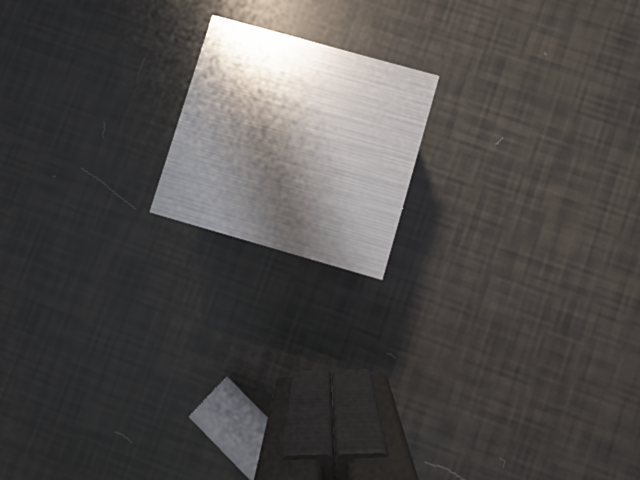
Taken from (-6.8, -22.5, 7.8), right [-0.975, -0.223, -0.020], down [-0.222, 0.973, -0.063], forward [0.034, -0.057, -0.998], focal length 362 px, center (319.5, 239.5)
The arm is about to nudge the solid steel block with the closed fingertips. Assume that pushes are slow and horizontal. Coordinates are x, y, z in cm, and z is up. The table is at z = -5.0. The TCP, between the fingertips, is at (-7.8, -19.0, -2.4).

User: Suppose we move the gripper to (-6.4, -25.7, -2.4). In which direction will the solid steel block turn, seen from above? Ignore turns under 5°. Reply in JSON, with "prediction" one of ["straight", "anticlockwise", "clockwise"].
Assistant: {"prediction": "anticlockwise"}

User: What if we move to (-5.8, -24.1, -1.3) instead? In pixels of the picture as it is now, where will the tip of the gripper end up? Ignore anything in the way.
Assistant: (299, 191)

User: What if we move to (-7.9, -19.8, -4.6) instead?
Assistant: (338, 349)
